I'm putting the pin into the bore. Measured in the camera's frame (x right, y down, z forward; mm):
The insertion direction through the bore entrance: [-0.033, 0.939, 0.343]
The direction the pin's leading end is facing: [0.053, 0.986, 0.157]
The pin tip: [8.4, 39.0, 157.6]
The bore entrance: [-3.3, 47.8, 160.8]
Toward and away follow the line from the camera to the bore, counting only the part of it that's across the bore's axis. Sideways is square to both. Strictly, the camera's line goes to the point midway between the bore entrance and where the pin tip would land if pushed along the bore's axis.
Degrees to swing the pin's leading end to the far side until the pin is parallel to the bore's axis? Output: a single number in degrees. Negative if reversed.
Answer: 11

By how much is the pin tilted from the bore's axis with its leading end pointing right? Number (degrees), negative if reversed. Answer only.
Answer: 5

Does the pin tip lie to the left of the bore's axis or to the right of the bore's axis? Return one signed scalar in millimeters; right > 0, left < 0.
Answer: 11
